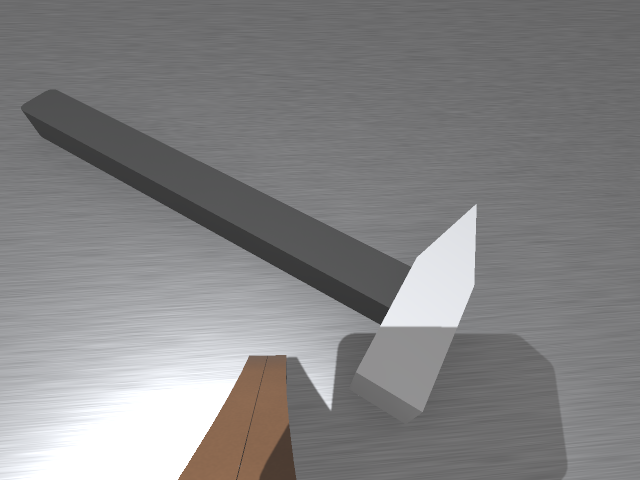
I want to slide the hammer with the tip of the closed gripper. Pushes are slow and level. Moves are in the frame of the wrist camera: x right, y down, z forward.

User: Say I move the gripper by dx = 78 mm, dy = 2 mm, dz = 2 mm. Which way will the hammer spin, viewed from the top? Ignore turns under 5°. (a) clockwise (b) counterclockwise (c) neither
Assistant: b

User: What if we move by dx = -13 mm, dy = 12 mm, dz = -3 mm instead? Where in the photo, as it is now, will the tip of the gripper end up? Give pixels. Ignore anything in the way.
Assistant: [232, 399]
